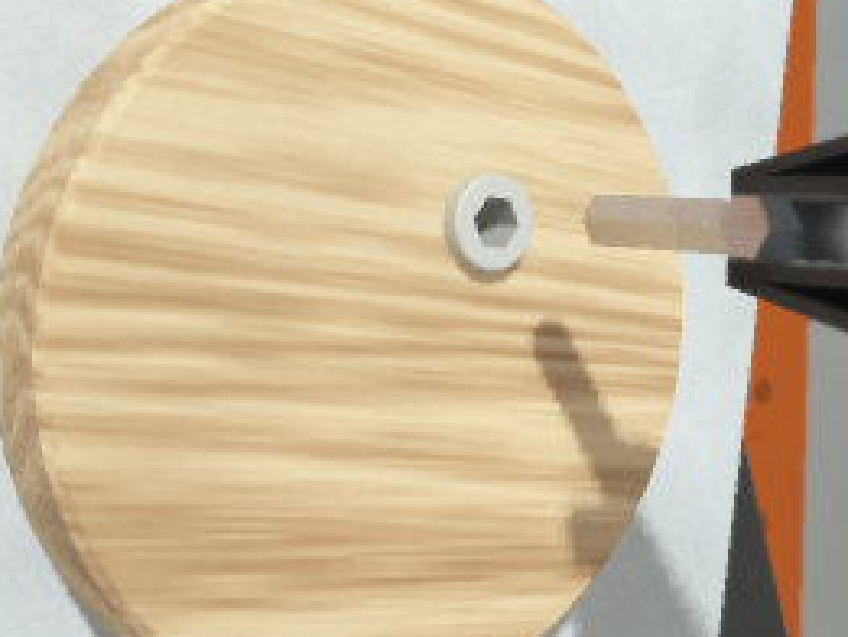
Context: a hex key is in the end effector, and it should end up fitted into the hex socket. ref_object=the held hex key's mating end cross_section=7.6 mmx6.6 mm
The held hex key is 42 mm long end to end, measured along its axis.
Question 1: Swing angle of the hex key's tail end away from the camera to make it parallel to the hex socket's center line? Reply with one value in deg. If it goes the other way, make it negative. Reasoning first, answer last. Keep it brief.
Tip at [601, 220]
30 mm back along its center line: [772, 229]
If it were straight, that would be at [773, 228]
The difference has a component of 0.8 px nearer to the camera
At about 5.75 px/mm, that's 0.8 / 5.75 = 0.1 mm
Its tail end leans asin(0.1 / 30) = 0° that way
Answer: 0
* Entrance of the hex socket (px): [496, 222]
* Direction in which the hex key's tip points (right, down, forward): [-0.71, -0.04, 0.71]
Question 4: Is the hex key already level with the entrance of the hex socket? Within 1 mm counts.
No
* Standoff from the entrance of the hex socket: 21.3 mm
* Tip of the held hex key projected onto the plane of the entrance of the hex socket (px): [499, 215]
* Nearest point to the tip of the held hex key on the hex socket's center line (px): [599, 227]
